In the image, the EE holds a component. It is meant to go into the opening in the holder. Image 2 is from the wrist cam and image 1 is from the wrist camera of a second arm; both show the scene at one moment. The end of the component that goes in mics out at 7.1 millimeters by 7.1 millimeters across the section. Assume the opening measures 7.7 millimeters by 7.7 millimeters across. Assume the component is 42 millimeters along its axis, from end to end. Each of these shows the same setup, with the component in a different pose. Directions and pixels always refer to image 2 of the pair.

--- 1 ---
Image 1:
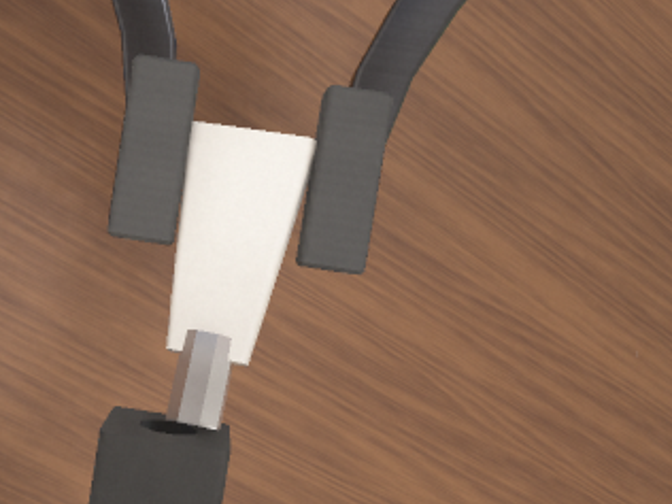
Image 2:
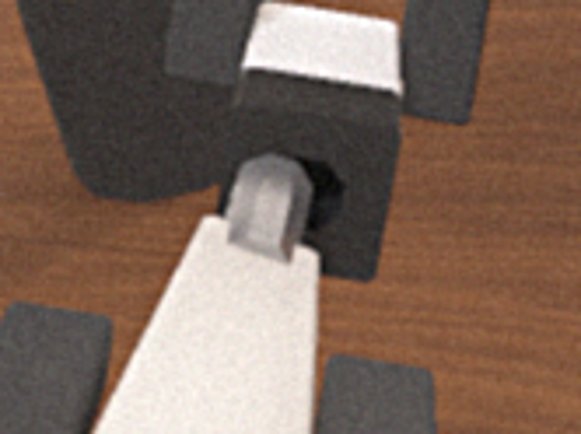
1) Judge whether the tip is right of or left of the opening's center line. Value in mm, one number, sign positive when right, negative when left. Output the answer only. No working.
-3
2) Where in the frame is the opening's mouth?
[304, 194]

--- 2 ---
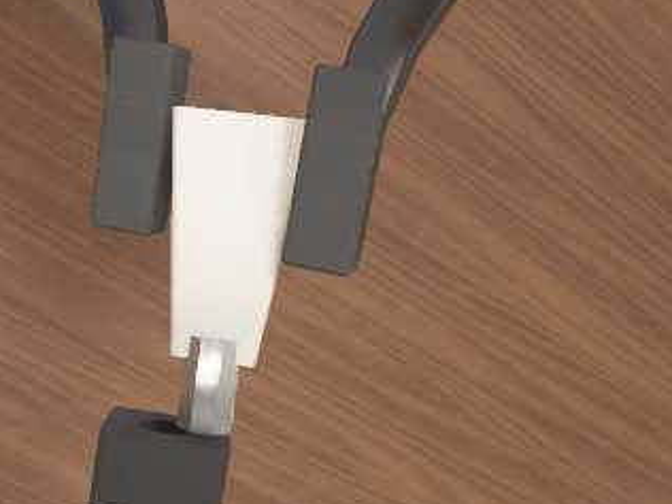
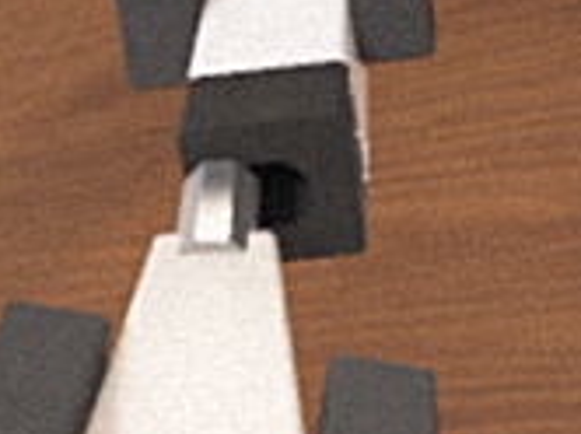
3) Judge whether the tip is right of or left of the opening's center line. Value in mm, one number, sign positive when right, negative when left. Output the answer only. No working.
-5
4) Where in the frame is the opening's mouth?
[273, 194]

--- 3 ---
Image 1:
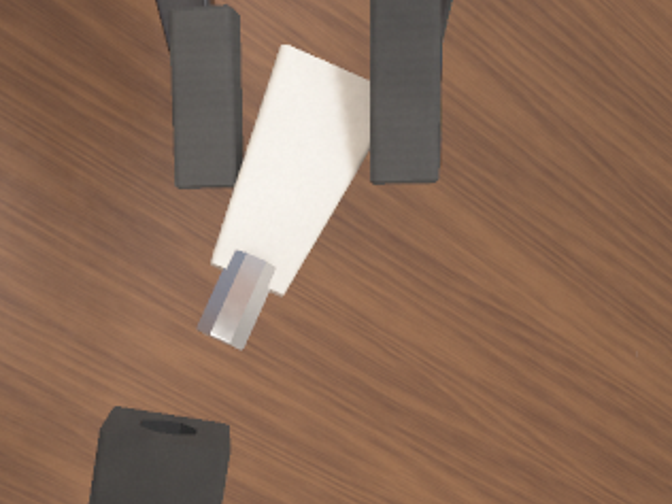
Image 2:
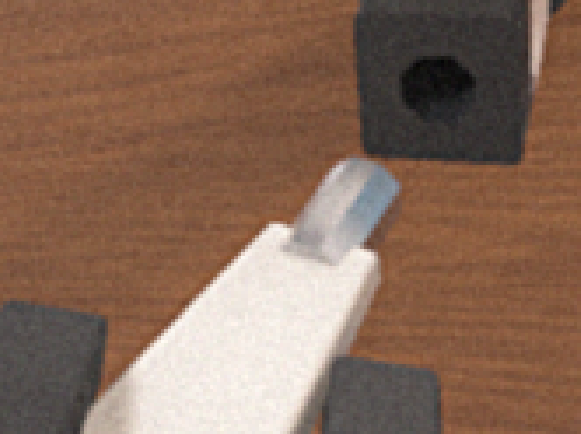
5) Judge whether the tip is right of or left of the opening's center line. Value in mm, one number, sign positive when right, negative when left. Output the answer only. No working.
-3
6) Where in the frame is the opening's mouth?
[438, 89]

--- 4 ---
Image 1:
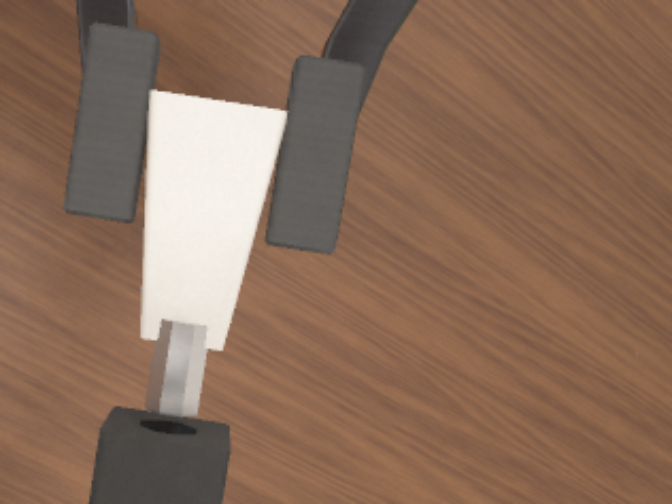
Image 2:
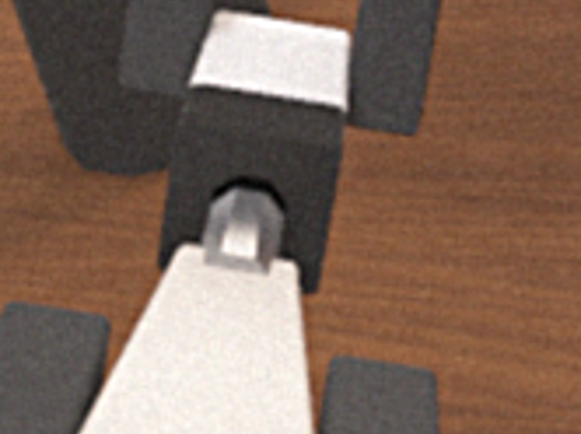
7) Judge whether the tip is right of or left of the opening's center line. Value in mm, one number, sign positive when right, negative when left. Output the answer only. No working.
0
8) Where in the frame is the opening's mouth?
[248, 210]

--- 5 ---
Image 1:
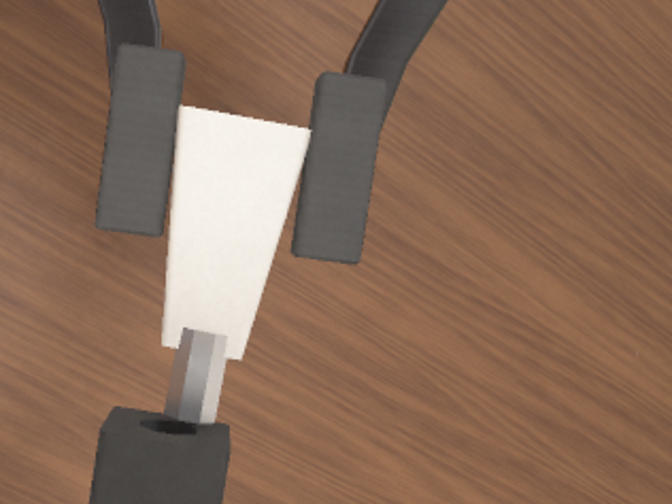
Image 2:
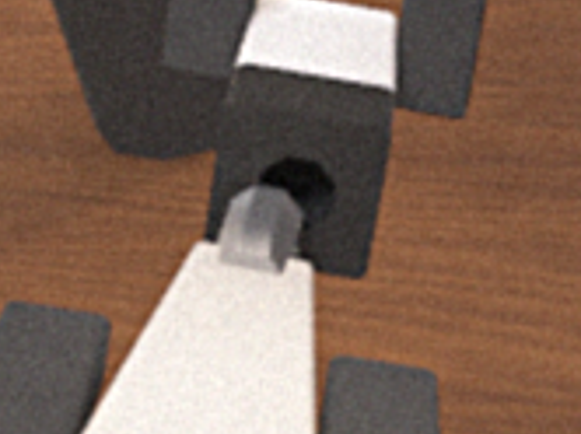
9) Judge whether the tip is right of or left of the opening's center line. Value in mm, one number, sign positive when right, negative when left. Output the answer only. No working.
-2
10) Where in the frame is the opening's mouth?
[295, 192]

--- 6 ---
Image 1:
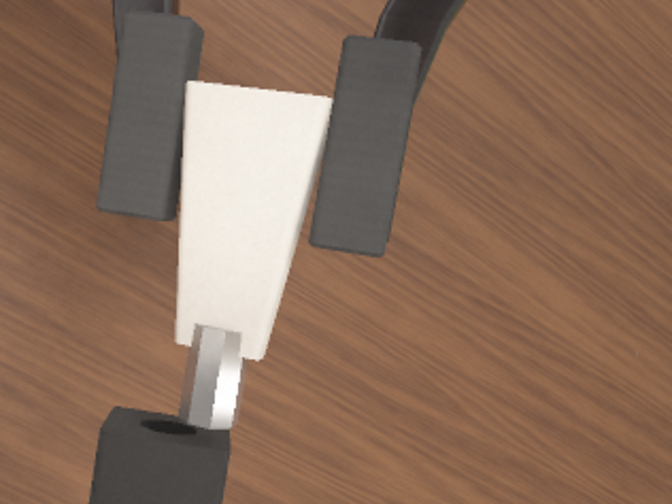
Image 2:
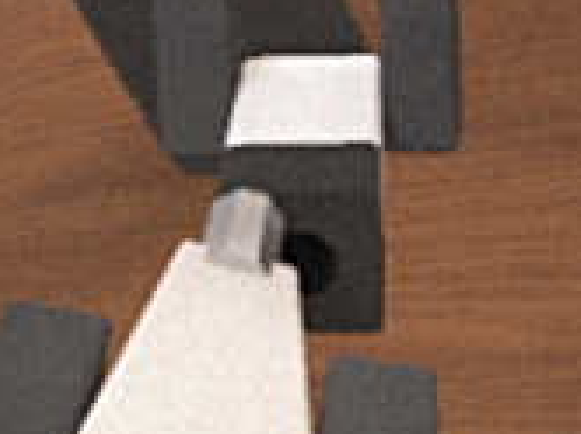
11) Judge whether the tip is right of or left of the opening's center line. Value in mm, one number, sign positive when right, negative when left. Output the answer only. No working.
-6
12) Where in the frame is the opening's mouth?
[300, 264]
